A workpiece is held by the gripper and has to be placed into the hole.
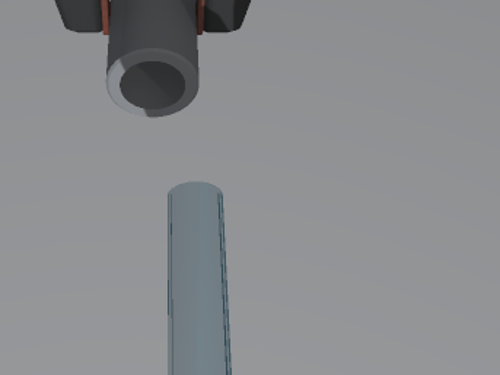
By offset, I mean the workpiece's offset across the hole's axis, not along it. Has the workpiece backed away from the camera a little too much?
No
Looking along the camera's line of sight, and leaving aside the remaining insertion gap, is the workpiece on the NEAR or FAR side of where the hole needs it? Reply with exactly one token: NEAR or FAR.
NEAR
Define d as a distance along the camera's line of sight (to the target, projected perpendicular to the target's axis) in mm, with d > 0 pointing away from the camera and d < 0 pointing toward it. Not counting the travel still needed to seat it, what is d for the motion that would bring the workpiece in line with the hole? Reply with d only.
3
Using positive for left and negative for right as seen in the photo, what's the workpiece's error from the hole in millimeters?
-6 mm
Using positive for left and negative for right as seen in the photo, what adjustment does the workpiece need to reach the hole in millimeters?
+6 mm
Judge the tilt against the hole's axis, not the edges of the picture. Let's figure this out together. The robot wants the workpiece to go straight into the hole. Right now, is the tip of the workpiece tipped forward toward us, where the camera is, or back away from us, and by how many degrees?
Forward toward us, 6 degrees.
